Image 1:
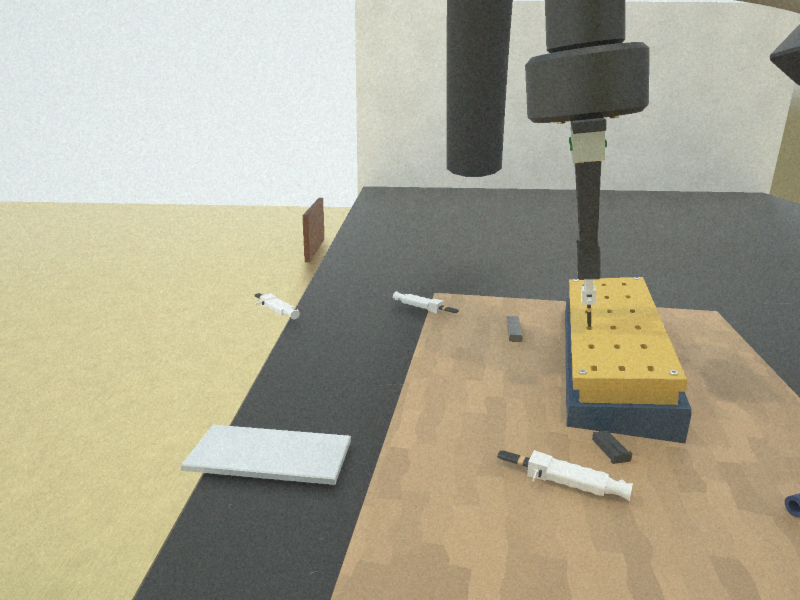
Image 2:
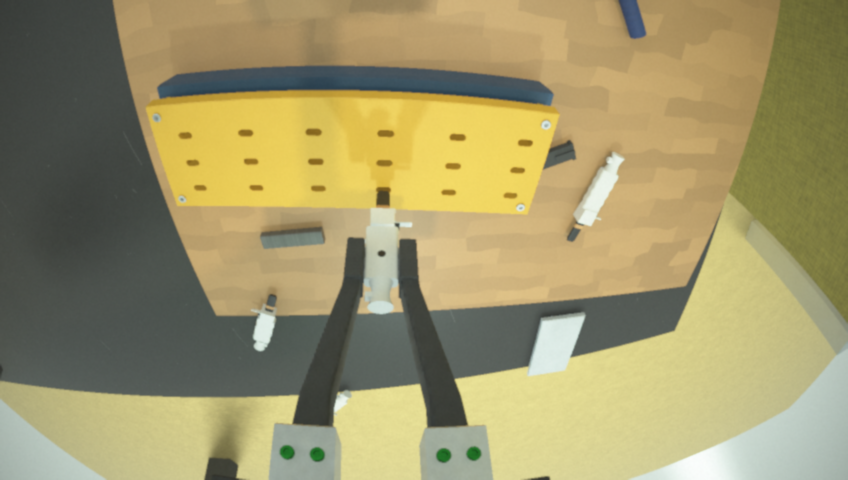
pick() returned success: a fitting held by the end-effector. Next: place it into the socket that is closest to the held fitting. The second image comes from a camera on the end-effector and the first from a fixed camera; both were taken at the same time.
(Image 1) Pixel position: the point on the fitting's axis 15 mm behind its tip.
[589, 304]
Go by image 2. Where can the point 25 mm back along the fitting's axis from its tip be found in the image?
[382, 229]
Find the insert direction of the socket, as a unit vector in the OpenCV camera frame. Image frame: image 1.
[0.12, 0.94, 0.31]
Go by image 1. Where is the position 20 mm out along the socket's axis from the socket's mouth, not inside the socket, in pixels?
[588, 299]
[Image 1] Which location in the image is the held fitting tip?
[589, 325]
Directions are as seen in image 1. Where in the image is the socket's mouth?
[589, 327]
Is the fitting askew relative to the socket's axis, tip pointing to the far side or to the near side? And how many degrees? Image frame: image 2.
0 degrees
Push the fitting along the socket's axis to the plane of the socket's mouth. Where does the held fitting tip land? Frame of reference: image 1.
[589, 327]
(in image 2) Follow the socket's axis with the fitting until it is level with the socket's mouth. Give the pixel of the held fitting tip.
[383, 190]
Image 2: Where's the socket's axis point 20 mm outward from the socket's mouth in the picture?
[382, 218]
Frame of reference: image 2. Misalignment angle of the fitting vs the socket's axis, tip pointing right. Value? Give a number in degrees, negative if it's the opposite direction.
0
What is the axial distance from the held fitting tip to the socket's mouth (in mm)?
1.6
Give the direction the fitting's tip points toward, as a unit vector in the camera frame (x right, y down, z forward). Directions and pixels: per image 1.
[0.12, 0.94, 0.31]
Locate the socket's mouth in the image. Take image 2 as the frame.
[383, 190]
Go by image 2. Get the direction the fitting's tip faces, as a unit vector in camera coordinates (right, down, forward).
[-0.06, -0.70, 0.71]
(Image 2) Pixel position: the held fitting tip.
[383, 192]
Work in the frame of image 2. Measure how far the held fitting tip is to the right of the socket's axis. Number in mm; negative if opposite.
0.0
